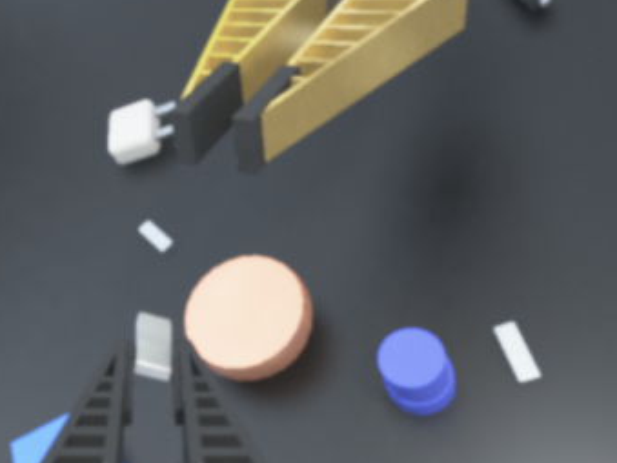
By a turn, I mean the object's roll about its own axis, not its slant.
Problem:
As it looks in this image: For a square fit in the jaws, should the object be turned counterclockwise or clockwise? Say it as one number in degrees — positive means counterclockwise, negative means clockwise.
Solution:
+15
